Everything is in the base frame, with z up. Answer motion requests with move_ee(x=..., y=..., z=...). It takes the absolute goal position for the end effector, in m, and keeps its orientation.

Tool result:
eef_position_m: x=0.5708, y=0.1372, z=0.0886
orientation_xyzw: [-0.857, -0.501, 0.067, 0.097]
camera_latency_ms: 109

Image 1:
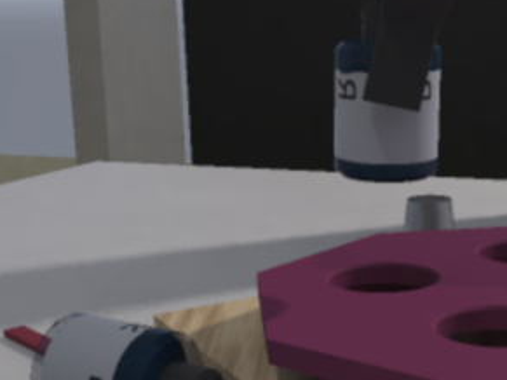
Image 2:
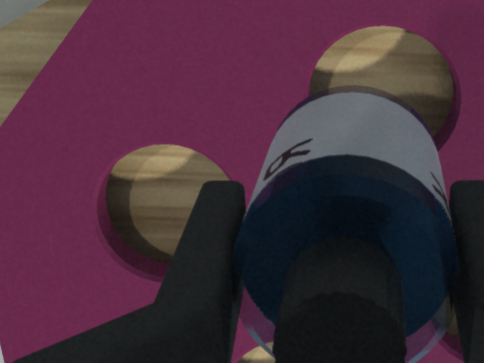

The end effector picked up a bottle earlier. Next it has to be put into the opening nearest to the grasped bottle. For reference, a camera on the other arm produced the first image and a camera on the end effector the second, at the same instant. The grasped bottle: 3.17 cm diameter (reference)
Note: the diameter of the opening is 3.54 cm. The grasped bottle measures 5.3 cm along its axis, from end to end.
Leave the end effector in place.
move_ee(x=0.5708, y=0.1372, z=0.0886)
